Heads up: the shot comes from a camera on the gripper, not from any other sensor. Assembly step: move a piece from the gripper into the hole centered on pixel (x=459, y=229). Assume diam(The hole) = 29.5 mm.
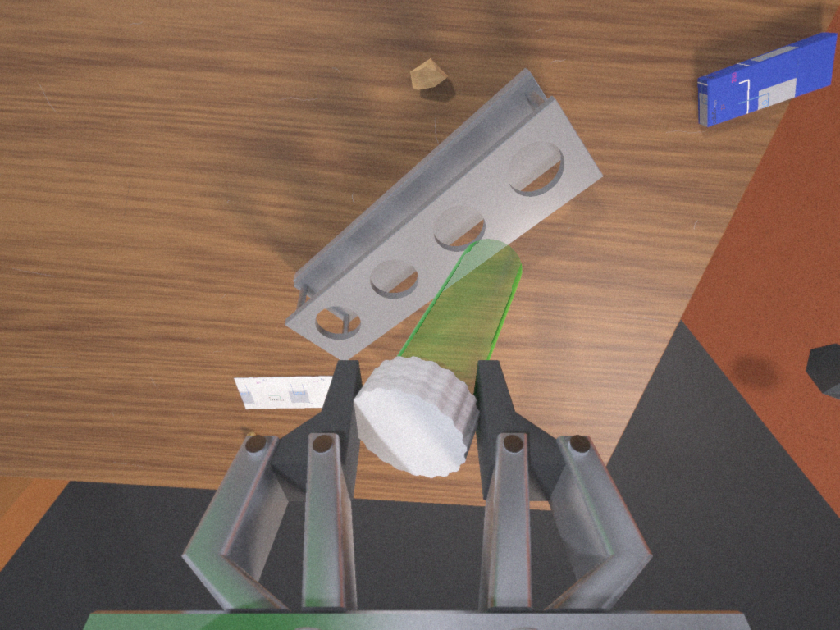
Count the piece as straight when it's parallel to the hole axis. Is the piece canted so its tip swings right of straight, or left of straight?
Right

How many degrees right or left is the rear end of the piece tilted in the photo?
22° left.

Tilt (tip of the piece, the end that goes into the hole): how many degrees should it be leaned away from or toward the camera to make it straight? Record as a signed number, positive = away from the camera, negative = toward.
-13°

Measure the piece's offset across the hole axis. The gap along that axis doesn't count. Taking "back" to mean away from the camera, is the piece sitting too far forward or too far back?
too far forward

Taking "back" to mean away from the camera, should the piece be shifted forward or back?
back

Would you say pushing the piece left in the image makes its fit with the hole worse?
No
